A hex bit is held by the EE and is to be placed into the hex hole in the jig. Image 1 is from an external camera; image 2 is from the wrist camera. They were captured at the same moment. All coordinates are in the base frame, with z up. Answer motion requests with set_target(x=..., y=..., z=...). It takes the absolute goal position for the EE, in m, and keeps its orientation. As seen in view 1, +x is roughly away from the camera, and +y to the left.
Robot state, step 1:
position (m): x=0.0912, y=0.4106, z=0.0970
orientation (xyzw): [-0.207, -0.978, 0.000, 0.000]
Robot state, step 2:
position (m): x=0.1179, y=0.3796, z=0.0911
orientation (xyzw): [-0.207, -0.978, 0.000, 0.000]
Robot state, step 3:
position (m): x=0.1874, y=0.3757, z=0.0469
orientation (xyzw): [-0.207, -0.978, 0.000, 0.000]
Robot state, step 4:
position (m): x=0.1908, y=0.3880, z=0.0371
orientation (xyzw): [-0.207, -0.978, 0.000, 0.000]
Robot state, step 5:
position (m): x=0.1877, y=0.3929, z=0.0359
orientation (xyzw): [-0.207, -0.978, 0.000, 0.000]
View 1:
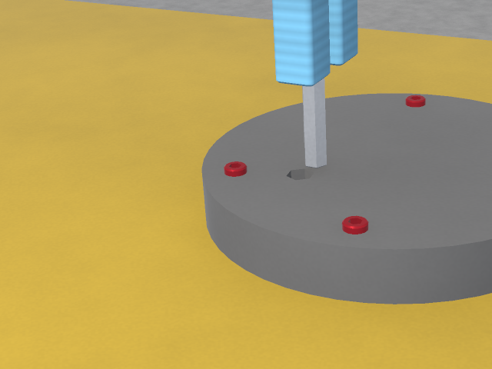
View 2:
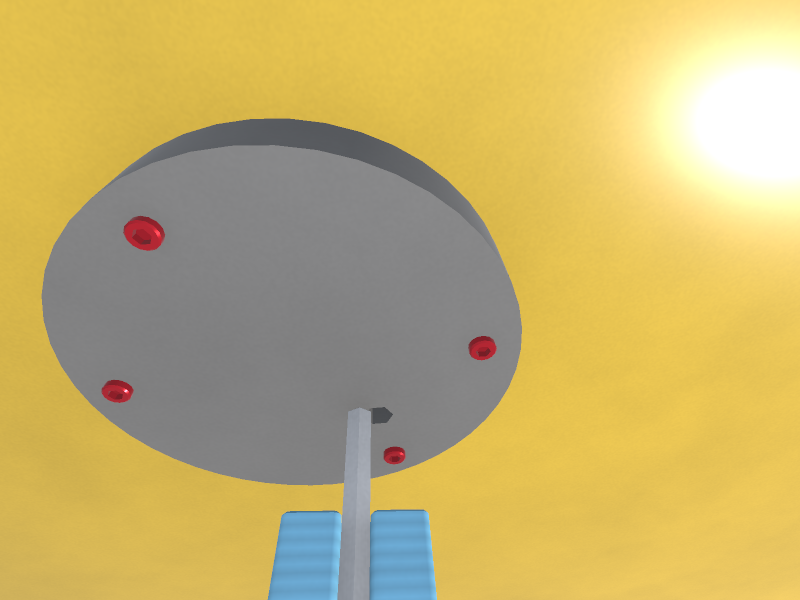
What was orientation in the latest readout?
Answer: [-0.207, -0.978, 0.000, 0.000]
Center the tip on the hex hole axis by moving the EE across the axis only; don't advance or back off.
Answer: set_target(x=0.1847, y=0.3963, z=0.0359)
